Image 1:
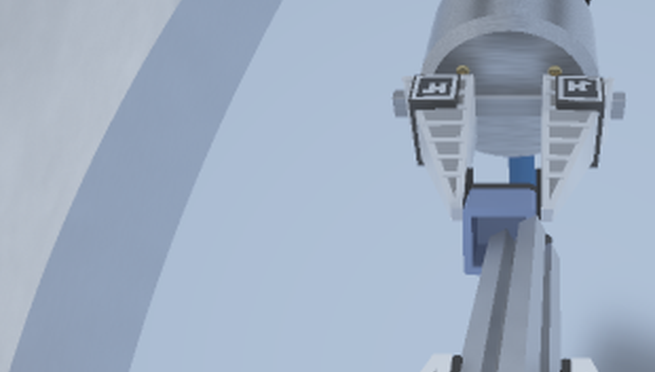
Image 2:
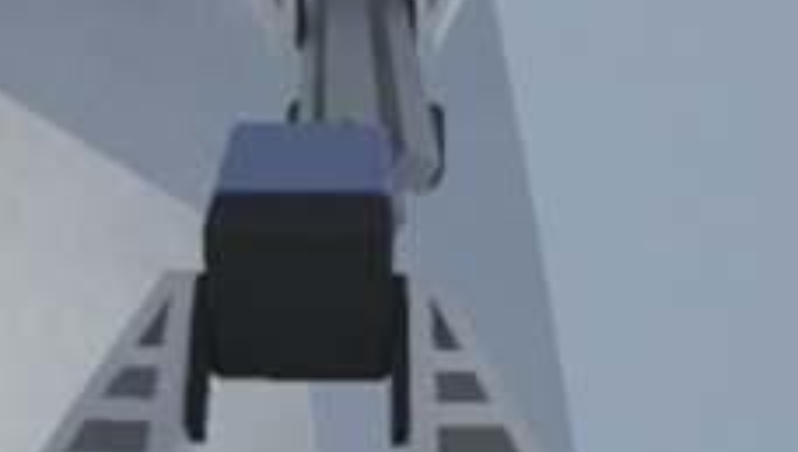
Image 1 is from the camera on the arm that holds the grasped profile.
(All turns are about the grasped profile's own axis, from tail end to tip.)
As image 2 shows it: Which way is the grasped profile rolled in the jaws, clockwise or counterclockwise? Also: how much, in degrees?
28 deg clockwise
